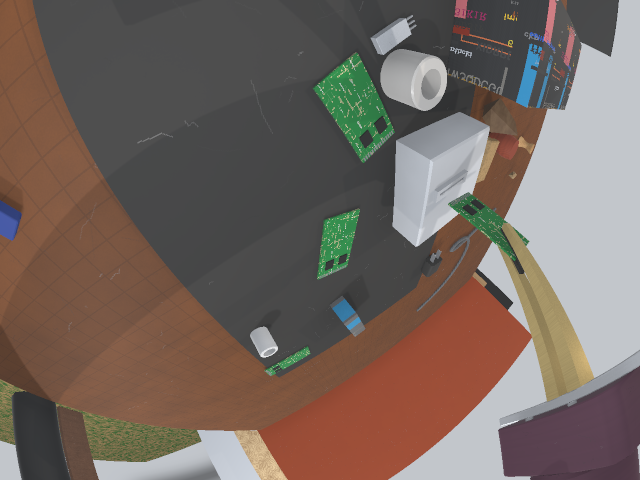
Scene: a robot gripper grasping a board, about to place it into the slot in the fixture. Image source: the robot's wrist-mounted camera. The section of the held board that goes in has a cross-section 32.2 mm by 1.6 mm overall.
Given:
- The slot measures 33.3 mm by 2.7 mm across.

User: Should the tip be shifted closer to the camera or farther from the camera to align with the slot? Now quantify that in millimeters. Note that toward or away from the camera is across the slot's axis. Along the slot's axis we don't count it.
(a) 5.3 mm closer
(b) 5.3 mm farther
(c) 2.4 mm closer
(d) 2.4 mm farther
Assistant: a
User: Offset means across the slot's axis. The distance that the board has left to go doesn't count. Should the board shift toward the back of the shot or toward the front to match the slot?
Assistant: Toward the front
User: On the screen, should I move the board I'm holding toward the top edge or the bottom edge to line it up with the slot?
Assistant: top
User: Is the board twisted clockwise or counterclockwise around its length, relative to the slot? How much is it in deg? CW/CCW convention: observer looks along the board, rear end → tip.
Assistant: 11° clockwise
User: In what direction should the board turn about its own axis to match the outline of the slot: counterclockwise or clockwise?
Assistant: counterclockwise
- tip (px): x=458, y=197
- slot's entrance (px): x=452, y=186
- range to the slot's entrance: 21.8 cm
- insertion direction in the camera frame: [-0.53, -0.61, 0.59]
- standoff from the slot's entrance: 7.5 mm
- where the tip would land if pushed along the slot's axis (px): x=451, y=192
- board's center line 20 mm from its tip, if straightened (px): x=477, y=212
